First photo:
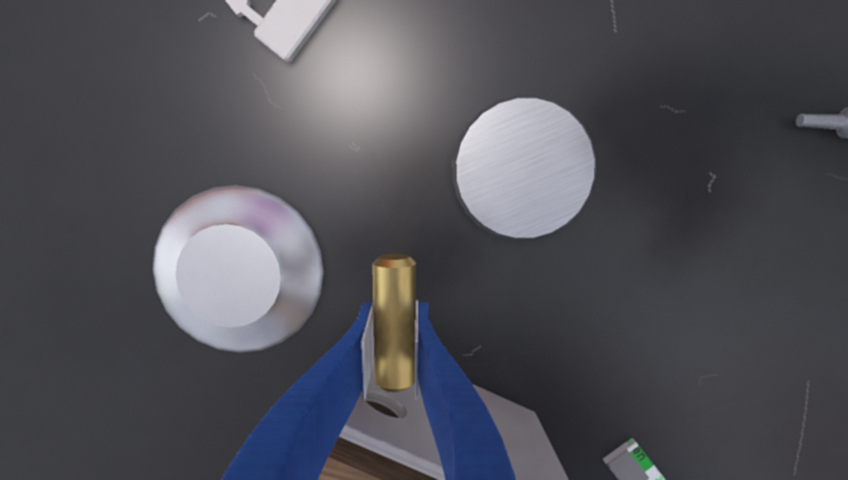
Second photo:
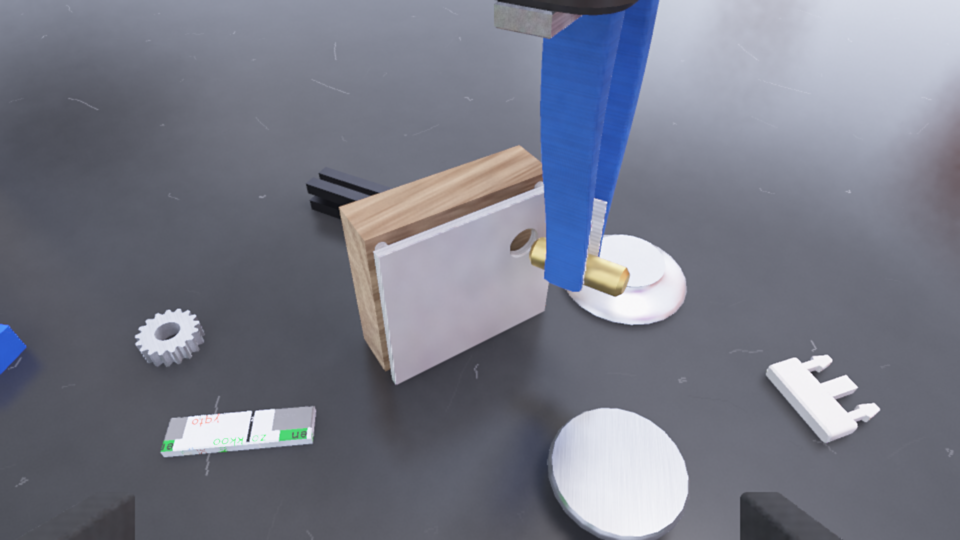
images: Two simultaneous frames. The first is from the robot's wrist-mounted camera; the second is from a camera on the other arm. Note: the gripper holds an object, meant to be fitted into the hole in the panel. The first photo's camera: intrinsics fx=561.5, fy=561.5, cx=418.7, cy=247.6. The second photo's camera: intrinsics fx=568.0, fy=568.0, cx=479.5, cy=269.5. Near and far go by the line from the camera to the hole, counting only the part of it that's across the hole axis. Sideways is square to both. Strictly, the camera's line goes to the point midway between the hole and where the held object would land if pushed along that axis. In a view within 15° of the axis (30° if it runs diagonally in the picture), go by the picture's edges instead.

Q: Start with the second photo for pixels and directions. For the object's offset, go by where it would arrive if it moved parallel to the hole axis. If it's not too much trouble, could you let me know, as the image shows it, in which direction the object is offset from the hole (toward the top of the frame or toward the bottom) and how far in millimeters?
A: Toward the top of the frame, 1.0 mm
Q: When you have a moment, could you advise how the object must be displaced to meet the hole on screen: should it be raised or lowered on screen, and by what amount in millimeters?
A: Lowered, 1.0 mm
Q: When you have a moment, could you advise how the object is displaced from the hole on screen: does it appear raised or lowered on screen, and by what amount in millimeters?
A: Raised, 1.0 mm
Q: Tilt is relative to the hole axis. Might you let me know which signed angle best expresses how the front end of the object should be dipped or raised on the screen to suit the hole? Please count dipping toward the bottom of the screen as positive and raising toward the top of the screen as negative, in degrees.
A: -22°
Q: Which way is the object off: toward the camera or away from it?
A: Toward the camera, 1.7 mm.
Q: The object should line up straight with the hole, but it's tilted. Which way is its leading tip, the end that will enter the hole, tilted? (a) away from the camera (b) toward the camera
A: b
